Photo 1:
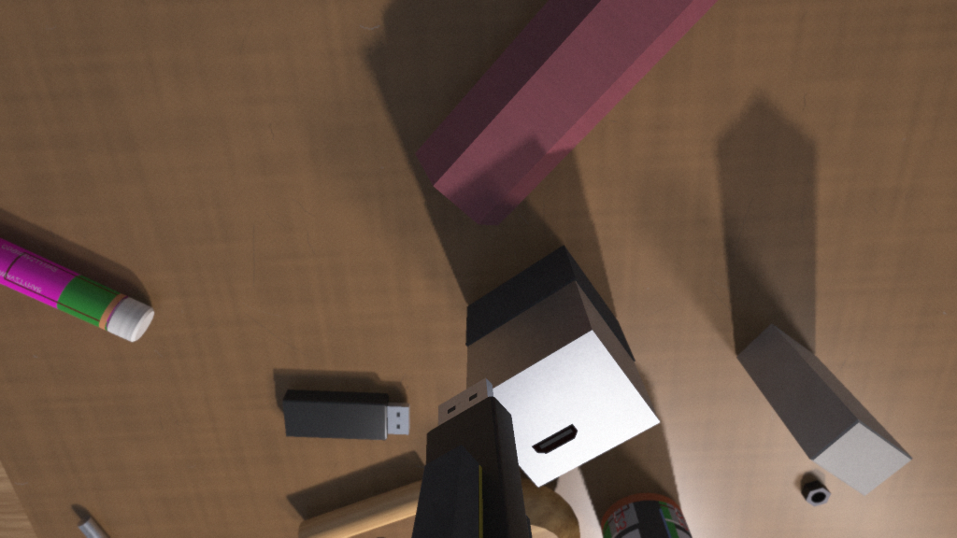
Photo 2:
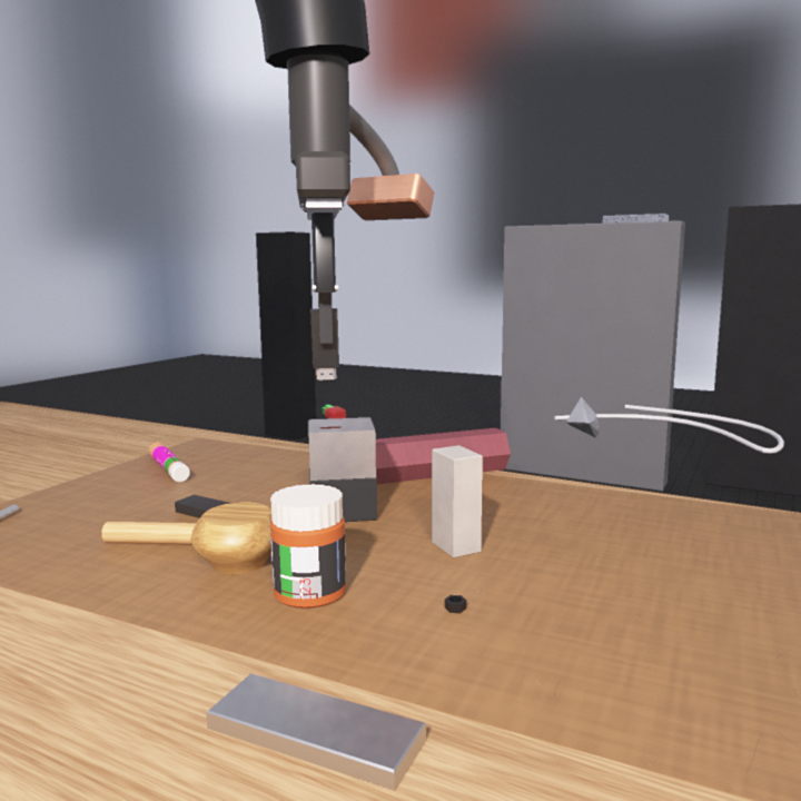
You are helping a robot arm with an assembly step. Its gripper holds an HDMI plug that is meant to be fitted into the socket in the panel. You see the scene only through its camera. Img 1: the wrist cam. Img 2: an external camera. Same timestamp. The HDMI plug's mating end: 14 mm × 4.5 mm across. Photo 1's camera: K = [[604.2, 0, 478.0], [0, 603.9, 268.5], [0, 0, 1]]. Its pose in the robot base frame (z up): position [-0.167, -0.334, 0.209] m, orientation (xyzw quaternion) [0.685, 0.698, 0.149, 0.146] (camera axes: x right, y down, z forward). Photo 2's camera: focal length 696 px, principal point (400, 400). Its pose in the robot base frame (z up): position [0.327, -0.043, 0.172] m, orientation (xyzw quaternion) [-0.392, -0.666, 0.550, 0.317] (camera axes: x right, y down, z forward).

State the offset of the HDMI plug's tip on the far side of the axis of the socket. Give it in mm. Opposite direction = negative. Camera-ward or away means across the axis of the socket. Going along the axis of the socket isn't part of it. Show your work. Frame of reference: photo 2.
Photo 2: tip at (326, 378), socket at (330, 427)
Photo 1: tip at (467, 396), socket at (556, 440)
Let g be the gap along the axis, d the offset away from photo 2's camera, and s the offset to the right in photo 2
s ≈ -1.8 mm
In photo 2 it looks 35.4 mm out along the axis: 0.97 g + 0.23 d = 35.4
In photo 1 it looks -13.0 mm out along the axis: 0.65 g - 0.7 d - 0.3 s = -13.0
Solving: g = 26.2 mm, d = 43.6 mm
=> 43.6
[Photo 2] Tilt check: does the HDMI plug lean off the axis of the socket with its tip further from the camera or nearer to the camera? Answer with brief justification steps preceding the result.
If it were straight, the HDMI plug would be seen about 81° from end-on
It's seen about 74° from end-on
Its back end leans 81 - 74 = 7° nearer to the camera, so its tip points further from the camera
=> Further
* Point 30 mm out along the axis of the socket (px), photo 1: (570, 518)
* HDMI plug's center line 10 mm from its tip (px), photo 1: (469, 426)
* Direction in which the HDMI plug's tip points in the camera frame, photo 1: [-0.05, -0.49, 0.87]
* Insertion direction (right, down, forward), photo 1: [0.00, -0.41, 0.91]
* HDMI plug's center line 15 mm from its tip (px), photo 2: (325, 358)
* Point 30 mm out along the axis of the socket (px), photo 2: (329, 383)
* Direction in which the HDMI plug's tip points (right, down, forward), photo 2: [0.00, 0.95, 0.30]
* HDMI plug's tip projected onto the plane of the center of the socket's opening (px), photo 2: (327, 414)
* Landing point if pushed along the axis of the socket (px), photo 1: (468, 340)
